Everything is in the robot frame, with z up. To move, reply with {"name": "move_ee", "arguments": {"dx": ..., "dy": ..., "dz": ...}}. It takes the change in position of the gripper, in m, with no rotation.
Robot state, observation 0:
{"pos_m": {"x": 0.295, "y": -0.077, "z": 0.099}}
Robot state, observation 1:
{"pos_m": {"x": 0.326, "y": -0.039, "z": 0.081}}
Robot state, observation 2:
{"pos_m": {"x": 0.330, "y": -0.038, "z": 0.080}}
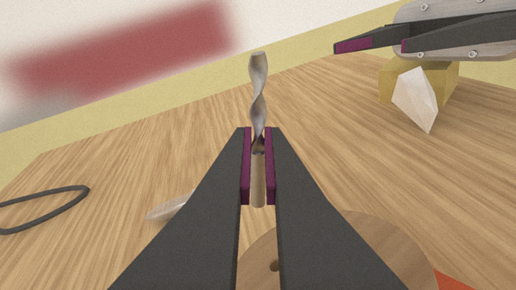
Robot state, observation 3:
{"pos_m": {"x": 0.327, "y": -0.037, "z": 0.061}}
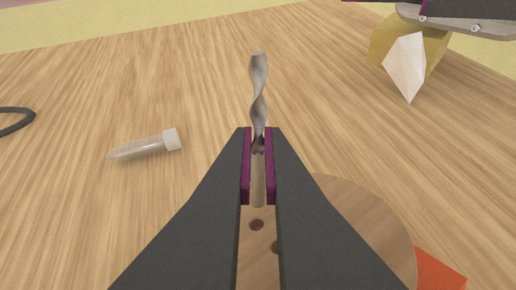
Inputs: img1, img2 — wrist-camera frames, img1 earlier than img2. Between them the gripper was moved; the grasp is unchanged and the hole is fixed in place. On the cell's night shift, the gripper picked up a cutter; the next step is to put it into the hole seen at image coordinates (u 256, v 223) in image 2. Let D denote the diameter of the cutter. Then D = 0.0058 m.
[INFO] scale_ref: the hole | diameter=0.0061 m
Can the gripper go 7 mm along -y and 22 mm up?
{"name": "move_ee", "arguments": {"dx": 0.000, "dy": -0.007, "dz": 0.022}}
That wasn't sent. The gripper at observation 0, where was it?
{"x": 0.295, "y": -0.077, "z": 0.099}
